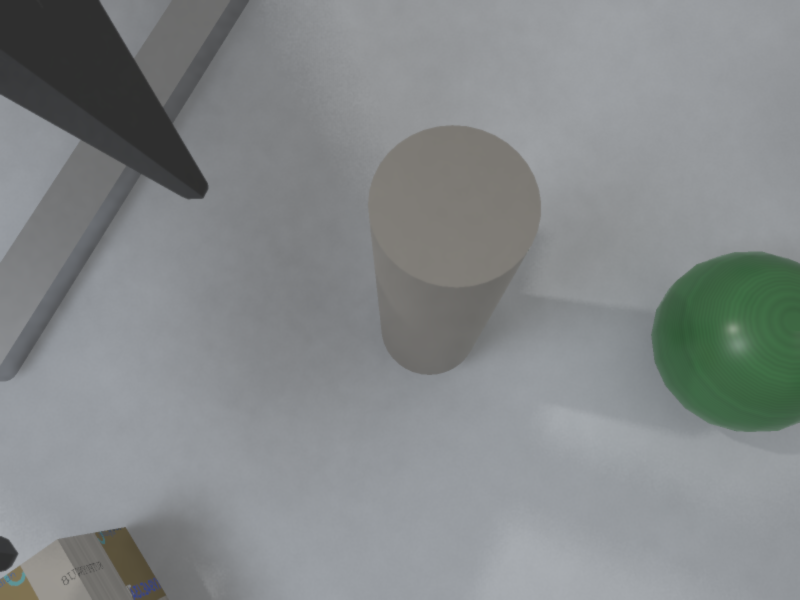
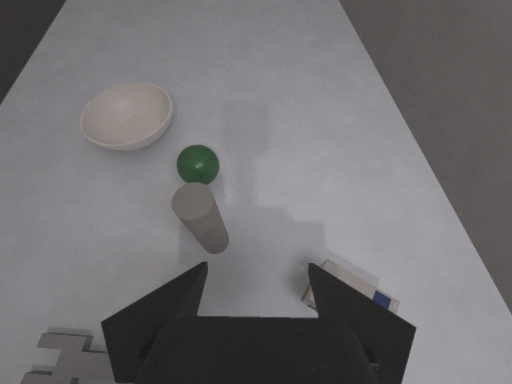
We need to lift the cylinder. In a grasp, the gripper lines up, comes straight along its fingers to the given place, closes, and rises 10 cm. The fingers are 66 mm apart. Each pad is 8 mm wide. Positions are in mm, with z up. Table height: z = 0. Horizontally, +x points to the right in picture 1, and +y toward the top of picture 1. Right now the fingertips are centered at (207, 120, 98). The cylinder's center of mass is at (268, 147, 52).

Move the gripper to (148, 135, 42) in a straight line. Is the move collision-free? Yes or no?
Yes
